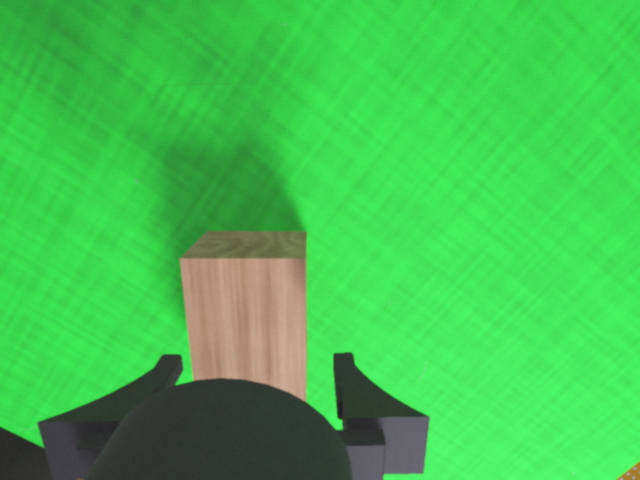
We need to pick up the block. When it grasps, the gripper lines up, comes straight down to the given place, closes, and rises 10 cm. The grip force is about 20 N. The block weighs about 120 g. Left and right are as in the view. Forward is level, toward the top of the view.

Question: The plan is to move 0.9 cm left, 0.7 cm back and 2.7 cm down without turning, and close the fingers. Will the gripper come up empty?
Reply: No.
